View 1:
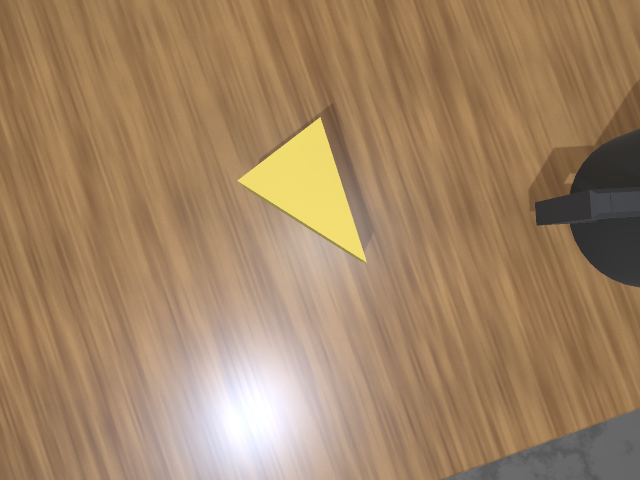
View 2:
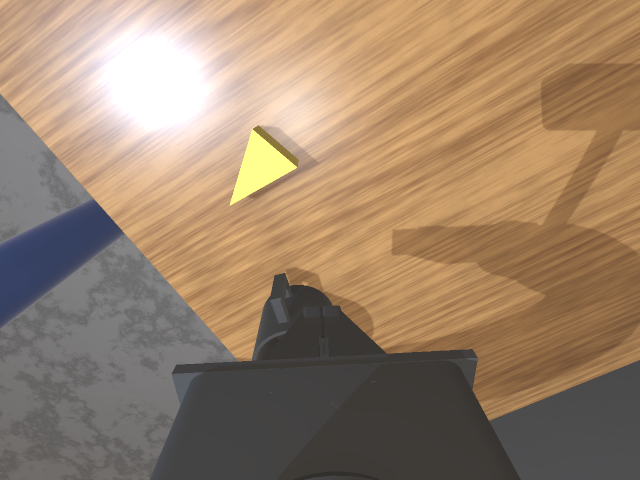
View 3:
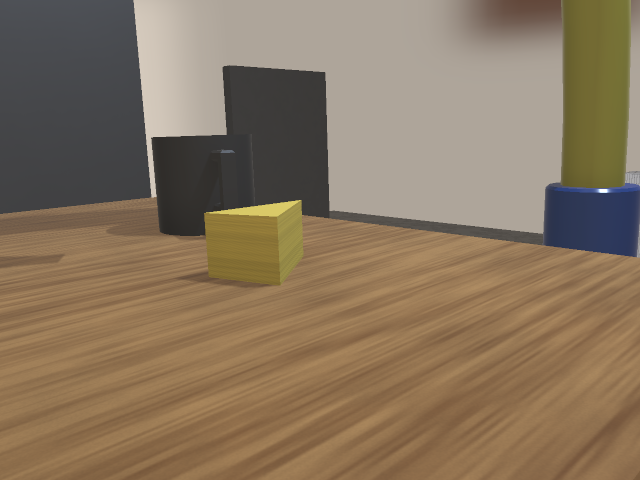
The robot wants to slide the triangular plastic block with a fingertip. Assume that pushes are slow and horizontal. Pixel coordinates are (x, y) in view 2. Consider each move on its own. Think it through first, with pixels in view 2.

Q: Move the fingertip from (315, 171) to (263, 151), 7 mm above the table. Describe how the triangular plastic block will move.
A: Center of mass: (262, 164)
Looking along the push, its line passes 10 mm right of the center of mass.
Pushing on the right turns it counterclockwise.
Answer: It slides, and turns counterclockwise by about 60° (seen from above).

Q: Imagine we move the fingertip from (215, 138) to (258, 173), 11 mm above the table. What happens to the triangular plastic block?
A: Center of mass: (262, 164)
Looking along the push, its line passes 11 mm right of the center of mass.
Pushing on the right turns it counterclockwise.
Answer: It slides, and turns counterclockwise by about 25° (seen from above).

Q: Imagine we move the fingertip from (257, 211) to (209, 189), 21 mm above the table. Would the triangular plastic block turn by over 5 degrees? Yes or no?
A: Center of mass: (262, 164)
Looking along the push, its line passes 44 mm left of the center of mass.
Pushing on the left turns it clockwise.
Answer: Yes
